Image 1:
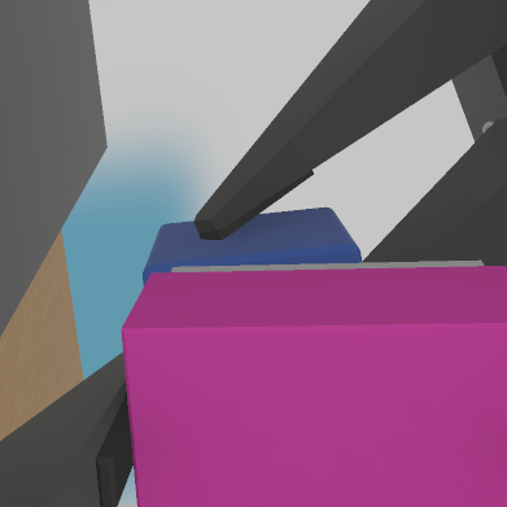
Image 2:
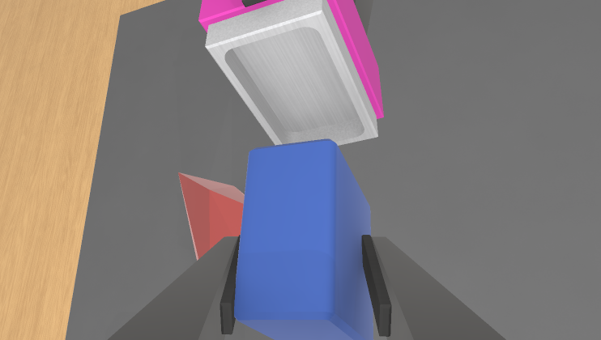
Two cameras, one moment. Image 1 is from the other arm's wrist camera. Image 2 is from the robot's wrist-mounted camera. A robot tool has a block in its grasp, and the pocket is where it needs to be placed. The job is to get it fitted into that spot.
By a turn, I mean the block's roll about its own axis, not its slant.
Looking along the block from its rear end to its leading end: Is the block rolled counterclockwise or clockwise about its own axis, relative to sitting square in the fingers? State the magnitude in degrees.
Counterclockwise, 18°
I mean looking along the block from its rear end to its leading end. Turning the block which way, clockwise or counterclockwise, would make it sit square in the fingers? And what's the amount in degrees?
Clockwise, 18°
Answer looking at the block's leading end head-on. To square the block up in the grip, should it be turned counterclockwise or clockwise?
Counterclockwise
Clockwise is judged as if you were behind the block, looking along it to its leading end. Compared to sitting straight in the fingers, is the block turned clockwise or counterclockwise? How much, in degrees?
Counterclockwise, 18°
